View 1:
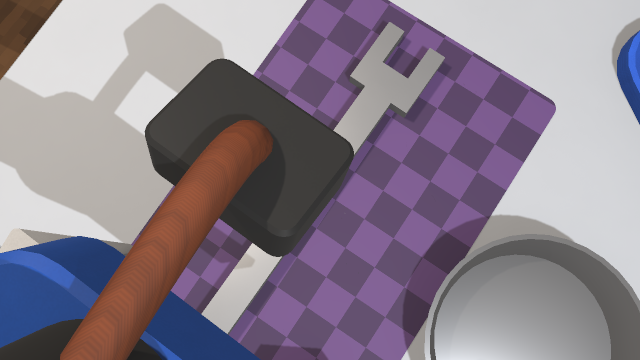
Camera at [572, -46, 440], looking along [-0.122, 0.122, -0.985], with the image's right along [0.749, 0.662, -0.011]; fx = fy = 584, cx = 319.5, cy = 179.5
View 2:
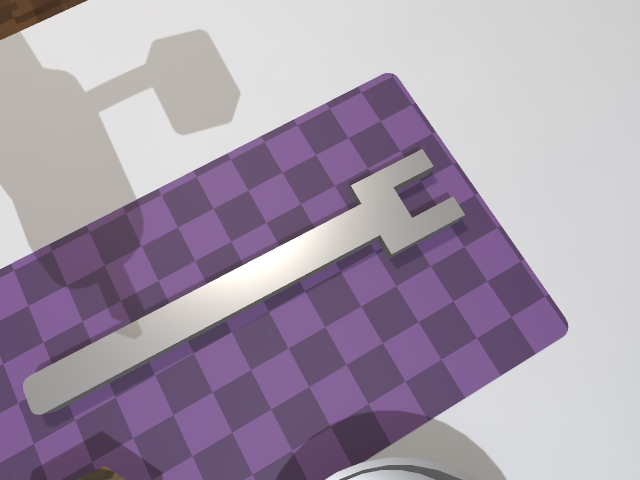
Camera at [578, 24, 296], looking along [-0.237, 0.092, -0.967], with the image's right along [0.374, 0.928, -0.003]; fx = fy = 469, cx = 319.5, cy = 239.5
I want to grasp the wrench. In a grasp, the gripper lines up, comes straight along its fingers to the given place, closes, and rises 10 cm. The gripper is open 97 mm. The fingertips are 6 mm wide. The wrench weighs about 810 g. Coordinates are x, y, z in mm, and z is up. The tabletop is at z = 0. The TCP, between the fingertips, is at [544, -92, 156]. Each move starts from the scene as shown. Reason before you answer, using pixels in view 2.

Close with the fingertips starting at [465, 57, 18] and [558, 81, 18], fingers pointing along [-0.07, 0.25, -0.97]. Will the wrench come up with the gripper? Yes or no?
Open fingertips: [302, 172] and [399, 293]
Their height above the table: 18 mm
Way in: clear.
Between the pads: nothing. They close 3 mm short of it.
Answer: No

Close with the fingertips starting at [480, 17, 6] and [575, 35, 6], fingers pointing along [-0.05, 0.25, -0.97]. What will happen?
Open fingertips: [254, 221] and [337, 351]
Their height above the table: 6 mm
Way in: clear.
The fingers overlap it by 9 mm from their tips.
Width at the pads: 23 mm
Once gripped, the pads press on it about 5° from head-on.
Weight: about 810 g
Center of mass: [267, 276]
The pads can hold that.
Answer: It's held firmly, and lifts cleanly.

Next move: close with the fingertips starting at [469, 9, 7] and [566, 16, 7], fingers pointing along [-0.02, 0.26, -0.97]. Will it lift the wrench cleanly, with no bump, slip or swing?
Open fingertips: [237, 210] and [302, 347]
Their height above the table: 7 mm
Way in: clear.
The fingers overlap it by 8 mm from their tips.
Width at the pads: 23 mm
Once gripped, the pads press on it head-on.
Weight: about 810 g
Center of mass: [267, 276]
The pads can hold that.
Answer: Yes.

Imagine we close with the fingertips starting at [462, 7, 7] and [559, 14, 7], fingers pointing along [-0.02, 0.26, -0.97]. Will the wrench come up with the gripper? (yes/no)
Open fingertips: [231, 202] and [294, 338]
Their height above the table: 7 mm
Way in: clear.
The fingers overlap it by 8 mm from their tips.
Width at the pads: 23 mm
Once gripped, the pads press on it head-on.
Weight: about 810 g
Center of mass: [267, 276]
The pads can hold that.
Answer: yes

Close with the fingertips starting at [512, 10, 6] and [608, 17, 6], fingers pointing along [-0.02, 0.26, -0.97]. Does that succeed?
Open fingertips: [262, 270] and [330, 417]
Their height above the table: 6 mm
Way in: a finger hits the wrench at [251, 263].
Answer: No
